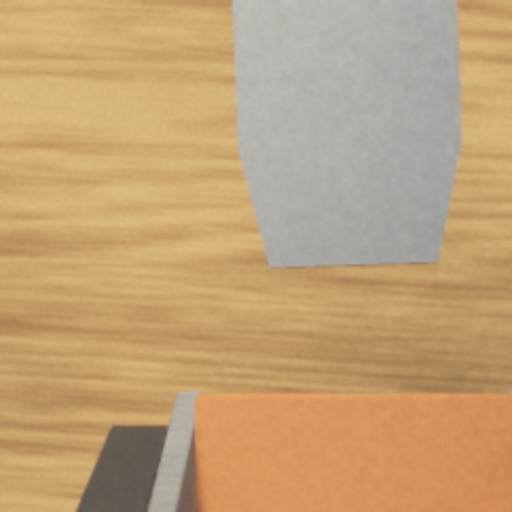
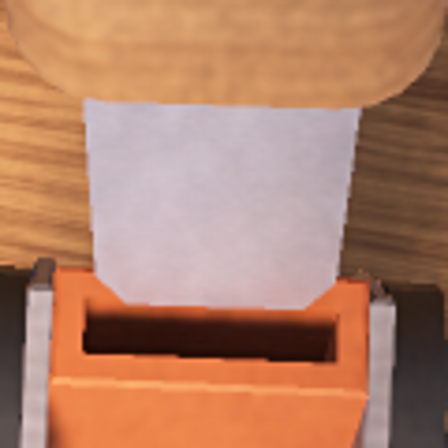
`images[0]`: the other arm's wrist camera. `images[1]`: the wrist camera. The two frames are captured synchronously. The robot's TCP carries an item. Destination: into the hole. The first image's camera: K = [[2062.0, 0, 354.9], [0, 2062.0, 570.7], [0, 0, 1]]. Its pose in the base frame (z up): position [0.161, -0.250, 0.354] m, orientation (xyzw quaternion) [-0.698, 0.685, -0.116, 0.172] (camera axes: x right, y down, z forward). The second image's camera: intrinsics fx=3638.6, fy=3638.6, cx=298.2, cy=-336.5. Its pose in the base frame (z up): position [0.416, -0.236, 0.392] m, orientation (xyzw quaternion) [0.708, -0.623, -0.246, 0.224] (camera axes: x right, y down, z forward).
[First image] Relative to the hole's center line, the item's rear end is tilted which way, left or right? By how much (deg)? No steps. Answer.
1.9° left
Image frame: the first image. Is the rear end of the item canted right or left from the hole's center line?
left
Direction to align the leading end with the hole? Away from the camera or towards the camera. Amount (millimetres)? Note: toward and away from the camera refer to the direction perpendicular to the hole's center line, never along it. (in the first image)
0.5 mm away
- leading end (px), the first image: (354, 265)
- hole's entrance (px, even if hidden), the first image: (355, 396)
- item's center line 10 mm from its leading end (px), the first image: (348, 117)
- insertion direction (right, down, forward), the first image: [0.00, 1.00, 0.03]
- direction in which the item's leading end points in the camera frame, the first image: [0.03, 1.00, 0.03]
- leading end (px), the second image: (215, 300)
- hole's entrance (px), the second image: (210, 330)
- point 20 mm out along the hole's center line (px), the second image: (224, 242)
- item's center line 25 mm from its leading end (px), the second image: (219, 181)
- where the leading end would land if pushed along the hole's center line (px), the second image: (209, 337)
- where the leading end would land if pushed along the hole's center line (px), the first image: (354, 396)
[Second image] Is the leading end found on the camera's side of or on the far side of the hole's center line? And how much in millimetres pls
0.5 mm to the camera's side
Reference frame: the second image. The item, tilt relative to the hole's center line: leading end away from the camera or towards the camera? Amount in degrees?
0.3° away
